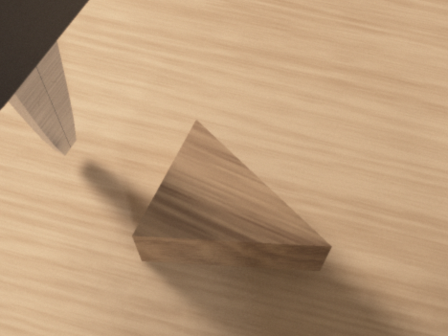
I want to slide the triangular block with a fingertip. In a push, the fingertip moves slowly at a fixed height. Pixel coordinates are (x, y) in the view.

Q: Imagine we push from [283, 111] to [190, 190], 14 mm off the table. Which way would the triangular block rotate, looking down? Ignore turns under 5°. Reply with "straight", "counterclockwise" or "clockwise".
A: counterclockwise
